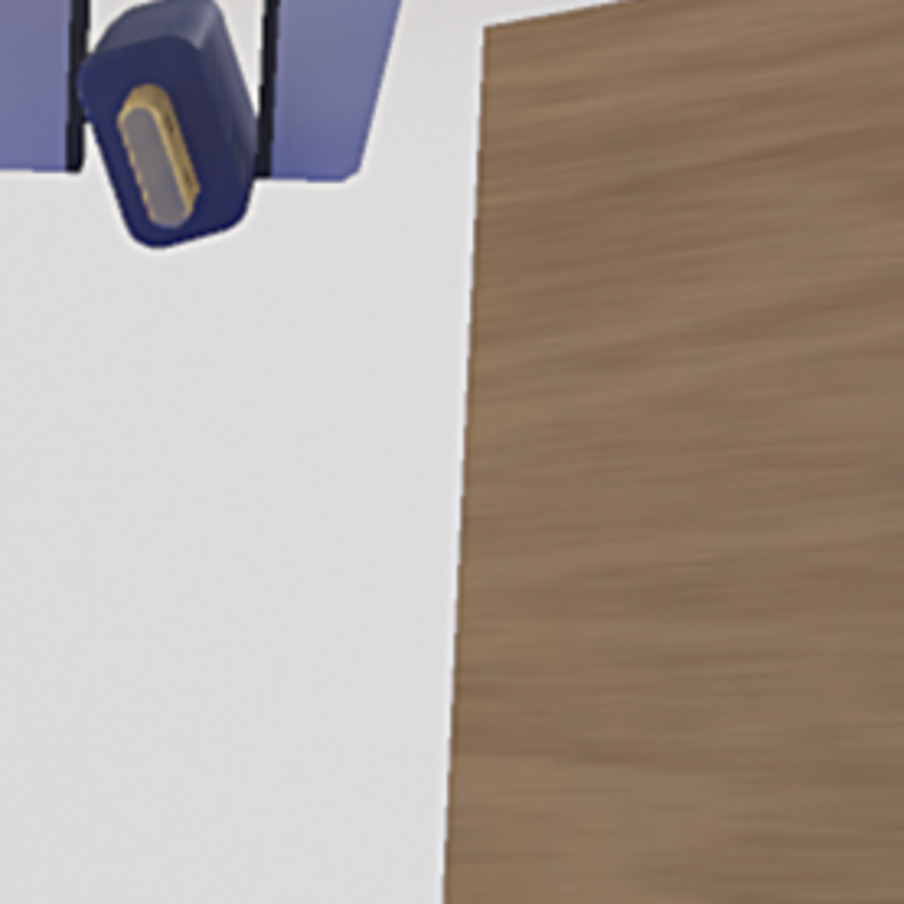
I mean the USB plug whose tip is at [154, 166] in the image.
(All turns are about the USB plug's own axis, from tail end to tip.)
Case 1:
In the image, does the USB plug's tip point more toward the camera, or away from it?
toward
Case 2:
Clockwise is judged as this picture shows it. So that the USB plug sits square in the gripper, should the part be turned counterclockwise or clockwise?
clockwise
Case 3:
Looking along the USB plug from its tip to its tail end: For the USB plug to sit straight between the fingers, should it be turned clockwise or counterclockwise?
clockwise
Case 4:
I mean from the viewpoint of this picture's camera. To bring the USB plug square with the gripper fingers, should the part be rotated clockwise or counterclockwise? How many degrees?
clockwise, 20 deg
